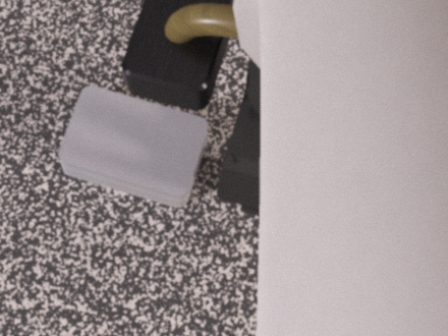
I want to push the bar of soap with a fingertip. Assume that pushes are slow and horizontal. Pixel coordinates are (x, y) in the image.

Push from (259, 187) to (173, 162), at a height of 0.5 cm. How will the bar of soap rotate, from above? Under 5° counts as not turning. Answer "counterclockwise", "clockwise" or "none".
none
